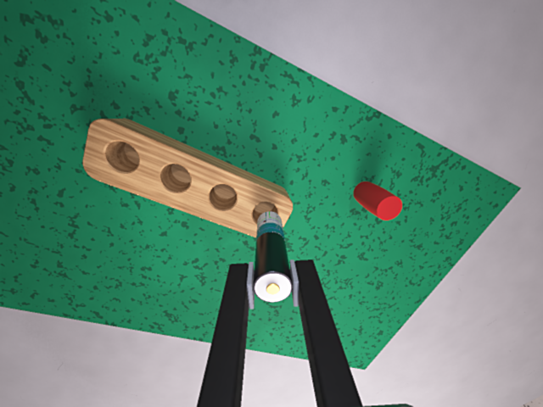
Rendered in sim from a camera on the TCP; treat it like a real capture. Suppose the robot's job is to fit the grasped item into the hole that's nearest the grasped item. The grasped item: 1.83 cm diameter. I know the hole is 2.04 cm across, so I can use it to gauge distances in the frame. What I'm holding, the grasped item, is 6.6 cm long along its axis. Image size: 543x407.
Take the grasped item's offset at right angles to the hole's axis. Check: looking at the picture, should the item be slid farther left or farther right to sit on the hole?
Farther left

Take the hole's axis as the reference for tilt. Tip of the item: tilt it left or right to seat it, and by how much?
Left by 4°

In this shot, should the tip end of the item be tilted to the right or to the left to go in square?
It should be tilted to the left.

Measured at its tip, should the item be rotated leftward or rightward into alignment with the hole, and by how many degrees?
Leftward, 4°

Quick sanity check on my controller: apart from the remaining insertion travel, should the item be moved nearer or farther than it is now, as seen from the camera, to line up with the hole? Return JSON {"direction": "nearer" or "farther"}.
{"direction": "nearer"}

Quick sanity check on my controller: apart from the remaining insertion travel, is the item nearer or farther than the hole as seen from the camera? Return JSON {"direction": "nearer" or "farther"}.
{"direction": "farther"}

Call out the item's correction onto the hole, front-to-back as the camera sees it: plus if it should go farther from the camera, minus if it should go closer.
-3 mm
